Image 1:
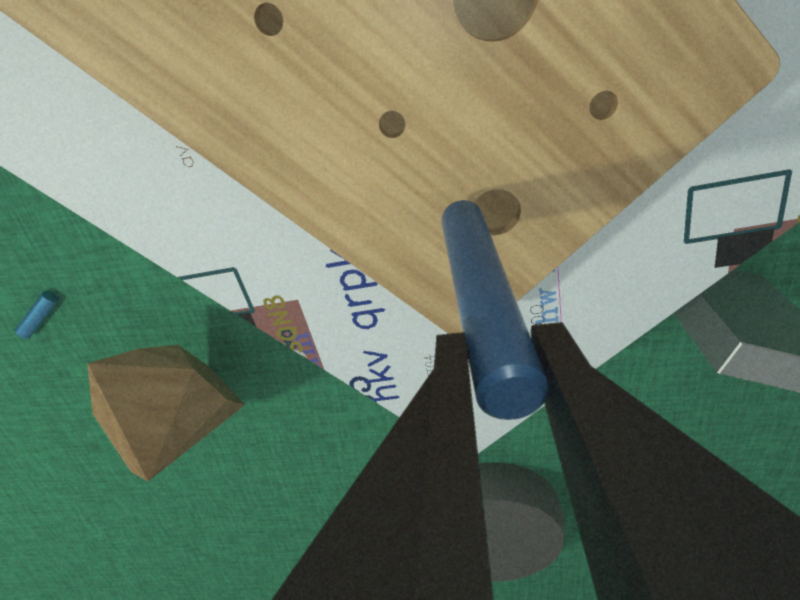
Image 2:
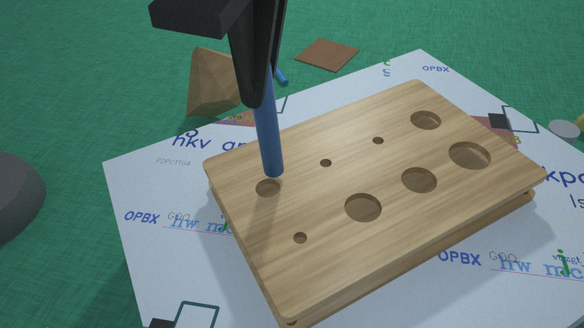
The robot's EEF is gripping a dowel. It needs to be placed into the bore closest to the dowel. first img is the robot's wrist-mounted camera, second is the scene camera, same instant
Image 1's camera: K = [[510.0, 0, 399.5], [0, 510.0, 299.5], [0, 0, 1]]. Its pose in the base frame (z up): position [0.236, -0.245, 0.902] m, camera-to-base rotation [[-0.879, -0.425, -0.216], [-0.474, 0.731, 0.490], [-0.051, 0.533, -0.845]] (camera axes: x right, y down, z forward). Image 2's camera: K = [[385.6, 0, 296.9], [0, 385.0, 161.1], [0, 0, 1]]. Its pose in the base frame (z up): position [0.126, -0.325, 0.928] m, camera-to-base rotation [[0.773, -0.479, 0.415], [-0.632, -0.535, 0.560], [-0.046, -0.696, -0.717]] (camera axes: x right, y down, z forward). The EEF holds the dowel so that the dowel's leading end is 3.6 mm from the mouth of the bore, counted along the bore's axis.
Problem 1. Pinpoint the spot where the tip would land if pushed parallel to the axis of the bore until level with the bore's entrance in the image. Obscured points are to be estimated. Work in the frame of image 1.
(460, 213)

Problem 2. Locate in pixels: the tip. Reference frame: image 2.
(274, 171)

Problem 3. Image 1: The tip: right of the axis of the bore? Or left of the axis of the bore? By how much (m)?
left, 0.0091 m

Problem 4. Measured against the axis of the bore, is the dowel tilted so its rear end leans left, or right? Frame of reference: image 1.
right

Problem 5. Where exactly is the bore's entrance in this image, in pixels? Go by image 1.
(495, 212)

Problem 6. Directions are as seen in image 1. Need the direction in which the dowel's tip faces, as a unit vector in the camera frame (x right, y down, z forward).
[-0.01, -0.52, 0.85]

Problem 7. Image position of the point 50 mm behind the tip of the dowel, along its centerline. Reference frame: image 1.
(492, 323)

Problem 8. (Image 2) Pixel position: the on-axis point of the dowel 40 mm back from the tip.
(265, 116)

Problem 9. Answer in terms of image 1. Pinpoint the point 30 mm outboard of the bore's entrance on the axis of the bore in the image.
(510, 265)

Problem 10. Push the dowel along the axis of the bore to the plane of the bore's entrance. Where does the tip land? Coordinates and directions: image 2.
(274, 175)

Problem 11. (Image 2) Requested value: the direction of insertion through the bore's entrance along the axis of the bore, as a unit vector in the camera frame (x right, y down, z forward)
[0.05, 0.70, 0.72]

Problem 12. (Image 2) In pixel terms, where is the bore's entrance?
(267, 187)

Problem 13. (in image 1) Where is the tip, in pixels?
(461, 218)

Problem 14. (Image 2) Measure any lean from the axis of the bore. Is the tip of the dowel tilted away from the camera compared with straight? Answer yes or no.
yes

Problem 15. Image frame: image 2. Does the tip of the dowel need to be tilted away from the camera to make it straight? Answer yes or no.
no
